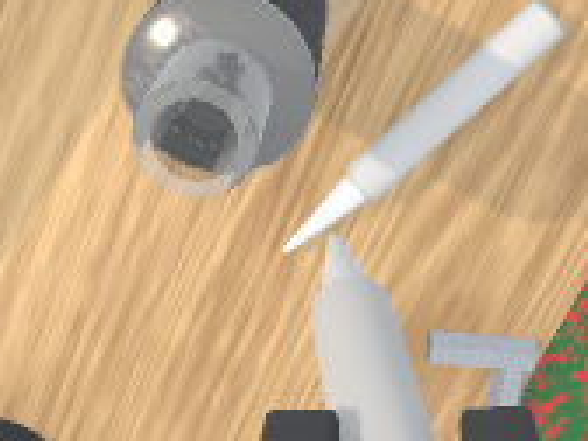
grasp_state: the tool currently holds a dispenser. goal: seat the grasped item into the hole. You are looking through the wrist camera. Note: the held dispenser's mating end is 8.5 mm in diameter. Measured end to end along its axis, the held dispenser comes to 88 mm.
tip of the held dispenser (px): (333, 238)
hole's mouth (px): (194, 140)
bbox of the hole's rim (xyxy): [151, 99, 238, 181]
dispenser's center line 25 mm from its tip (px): (350, 308)
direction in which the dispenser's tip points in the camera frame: [-0.19, -0.41, 0.89]
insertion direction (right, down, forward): [-0.08, -0.41, 0.91]
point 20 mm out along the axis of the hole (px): (174, 186)
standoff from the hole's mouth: 1.0 mm
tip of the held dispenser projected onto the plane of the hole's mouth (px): (333, 236)

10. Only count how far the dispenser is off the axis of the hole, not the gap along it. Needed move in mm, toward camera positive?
9.8 mm

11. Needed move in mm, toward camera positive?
9.8 mm

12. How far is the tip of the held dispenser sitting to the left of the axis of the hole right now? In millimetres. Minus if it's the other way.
-23.3

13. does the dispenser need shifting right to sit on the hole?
no

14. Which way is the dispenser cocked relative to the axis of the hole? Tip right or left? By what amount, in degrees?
left, 6°

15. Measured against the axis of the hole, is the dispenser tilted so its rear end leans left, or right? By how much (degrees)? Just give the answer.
right, 6°
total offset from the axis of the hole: 25.3 mm
